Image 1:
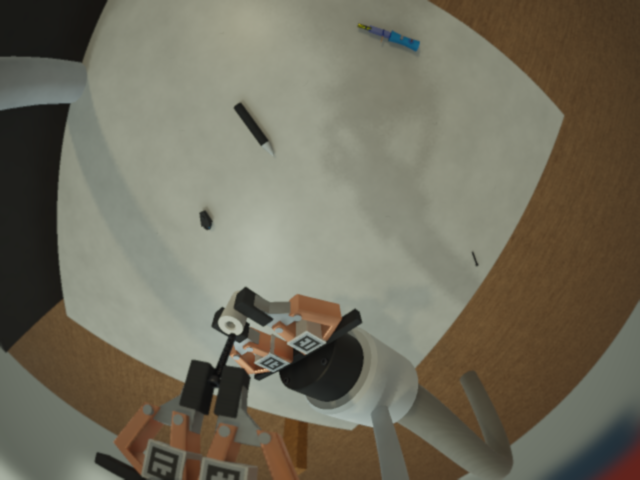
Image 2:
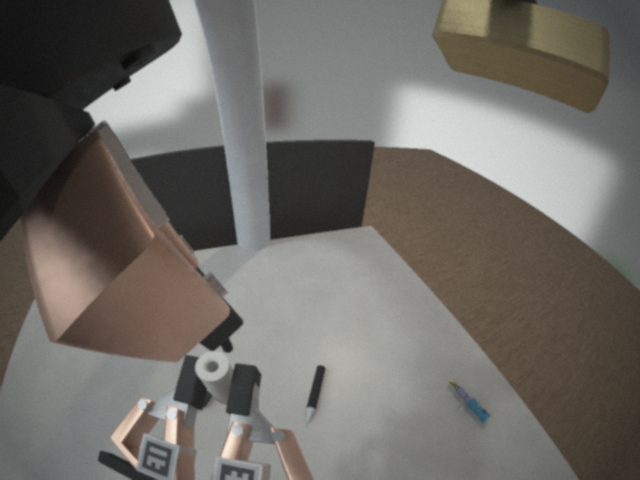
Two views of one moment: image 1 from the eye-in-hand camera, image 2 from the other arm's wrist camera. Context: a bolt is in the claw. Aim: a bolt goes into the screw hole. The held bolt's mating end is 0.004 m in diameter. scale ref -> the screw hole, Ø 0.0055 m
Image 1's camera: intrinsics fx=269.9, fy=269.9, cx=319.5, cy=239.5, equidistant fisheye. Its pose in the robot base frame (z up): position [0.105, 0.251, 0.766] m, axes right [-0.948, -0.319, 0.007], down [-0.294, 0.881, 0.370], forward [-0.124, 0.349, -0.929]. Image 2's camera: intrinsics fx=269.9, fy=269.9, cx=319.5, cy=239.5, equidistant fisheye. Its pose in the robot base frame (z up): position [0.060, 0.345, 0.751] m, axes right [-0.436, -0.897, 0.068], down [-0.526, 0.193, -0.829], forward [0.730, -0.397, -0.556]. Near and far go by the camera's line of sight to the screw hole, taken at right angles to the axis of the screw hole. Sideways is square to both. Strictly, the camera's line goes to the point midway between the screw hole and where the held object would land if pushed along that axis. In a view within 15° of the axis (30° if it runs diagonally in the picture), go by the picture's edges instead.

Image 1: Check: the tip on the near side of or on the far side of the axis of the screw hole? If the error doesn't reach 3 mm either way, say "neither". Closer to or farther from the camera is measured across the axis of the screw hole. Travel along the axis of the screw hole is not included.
near side
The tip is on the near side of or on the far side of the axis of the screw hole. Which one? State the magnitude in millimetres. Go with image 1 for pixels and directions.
10.3 mm to the near side
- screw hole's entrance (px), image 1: (230, 325)
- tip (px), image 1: (233, 335)
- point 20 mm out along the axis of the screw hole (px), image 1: (218, 352)
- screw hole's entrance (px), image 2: (211, 365)
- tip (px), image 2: (228, 348)
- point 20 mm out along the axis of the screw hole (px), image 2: (194, 335)
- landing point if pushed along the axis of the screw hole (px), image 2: (237, 368)
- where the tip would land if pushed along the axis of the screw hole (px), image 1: (241, 316)
